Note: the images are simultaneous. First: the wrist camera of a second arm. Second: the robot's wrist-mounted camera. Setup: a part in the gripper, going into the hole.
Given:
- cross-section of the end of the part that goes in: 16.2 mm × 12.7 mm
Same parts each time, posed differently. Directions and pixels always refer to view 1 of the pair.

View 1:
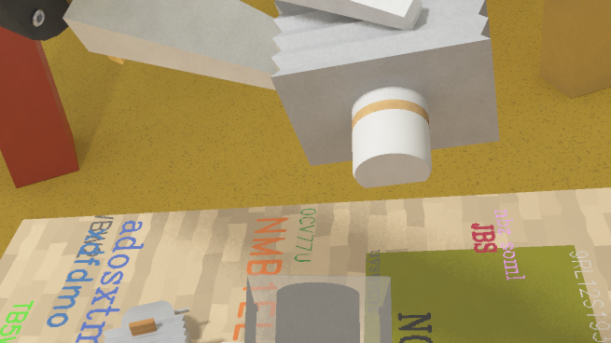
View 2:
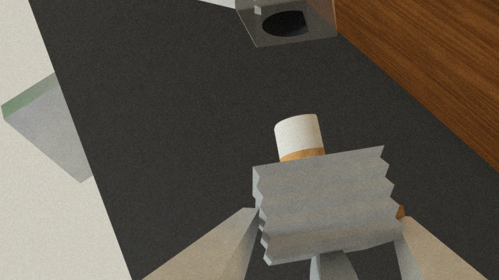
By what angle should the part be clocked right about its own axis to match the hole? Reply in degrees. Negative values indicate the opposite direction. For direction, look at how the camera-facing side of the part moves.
14

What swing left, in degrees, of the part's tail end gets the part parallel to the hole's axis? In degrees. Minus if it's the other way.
0

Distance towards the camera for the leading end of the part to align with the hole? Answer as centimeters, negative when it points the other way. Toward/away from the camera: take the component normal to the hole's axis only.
0.0
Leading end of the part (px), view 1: (392, 173)

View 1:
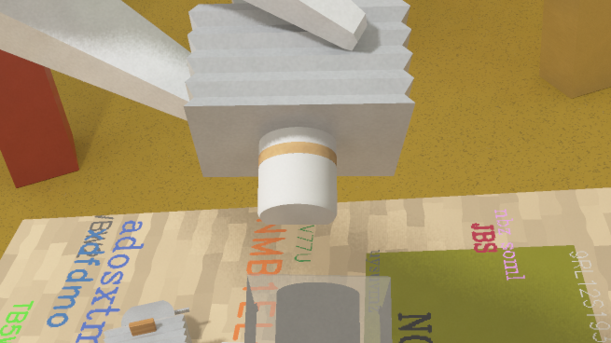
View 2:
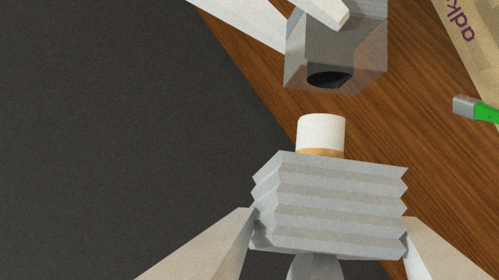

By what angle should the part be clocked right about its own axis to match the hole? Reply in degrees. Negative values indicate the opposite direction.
-1

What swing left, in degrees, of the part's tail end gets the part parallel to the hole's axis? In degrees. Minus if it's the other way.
-1

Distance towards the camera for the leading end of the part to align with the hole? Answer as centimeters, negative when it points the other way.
-0.4
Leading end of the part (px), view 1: (297, 217)

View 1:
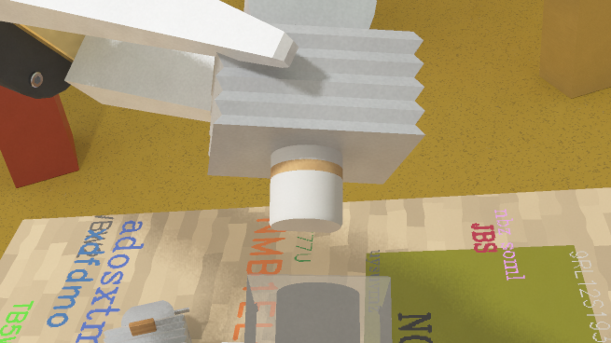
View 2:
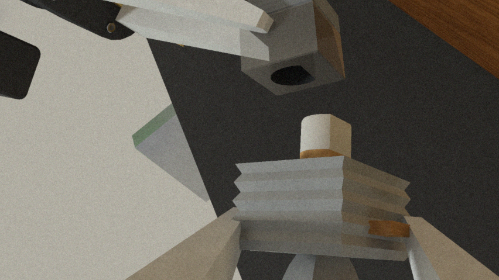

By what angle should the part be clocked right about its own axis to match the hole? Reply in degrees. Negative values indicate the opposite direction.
-10

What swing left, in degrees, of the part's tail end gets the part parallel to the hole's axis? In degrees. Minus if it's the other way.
0

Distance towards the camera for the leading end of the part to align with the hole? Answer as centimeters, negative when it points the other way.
1.1
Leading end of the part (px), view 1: (305, 227)

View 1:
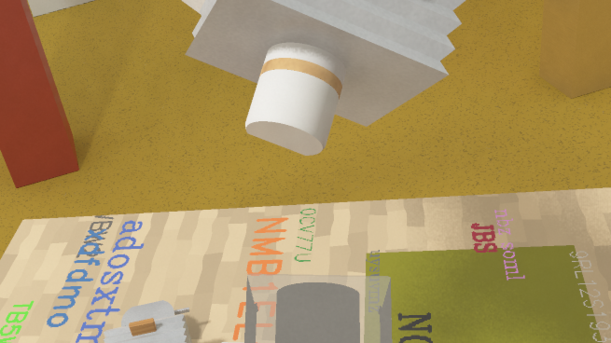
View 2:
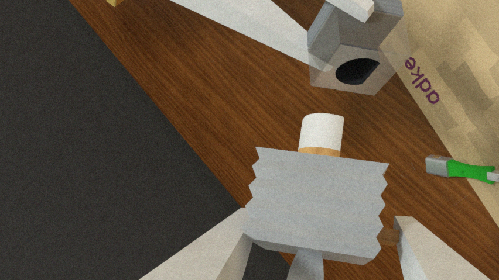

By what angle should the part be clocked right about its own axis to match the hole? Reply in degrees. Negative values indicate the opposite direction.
-23

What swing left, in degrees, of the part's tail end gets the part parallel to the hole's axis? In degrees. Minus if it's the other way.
14

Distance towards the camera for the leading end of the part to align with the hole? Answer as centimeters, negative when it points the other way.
-1.6
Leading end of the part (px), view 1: (284, 139)
